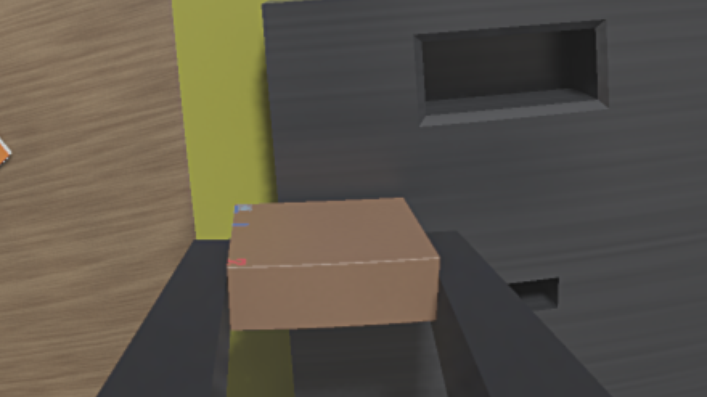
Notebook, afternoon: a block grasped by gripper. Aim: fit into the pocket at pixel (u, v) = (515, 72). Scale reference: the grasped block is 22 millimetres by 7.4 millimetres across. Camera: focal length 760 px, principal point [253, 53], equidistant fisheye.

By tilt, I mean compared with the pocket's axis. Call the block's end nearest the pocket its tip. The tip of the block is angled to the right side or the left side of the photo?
It is angled to the left side.
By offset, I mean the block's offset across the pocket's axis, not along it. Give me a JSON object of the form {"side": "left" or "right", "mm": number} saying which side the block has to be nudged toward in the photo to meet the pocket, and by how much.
{"side": "right", "mm": 26}
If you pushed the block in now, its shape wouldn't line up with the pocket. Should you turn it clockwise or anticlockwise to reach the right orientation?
Turn it anticlockwise.
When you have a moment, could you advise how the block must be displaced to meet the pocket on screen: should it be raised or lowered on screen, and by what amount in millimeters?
Raised, 20 mm
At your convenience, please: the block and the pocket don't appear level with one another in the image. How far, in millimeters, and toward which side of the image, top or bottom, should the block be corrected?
Toward the top, 20 mm
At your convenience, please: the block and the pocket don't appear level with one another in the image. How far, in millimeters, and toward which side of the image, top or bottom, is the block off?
Toward the bottom, 20 mm
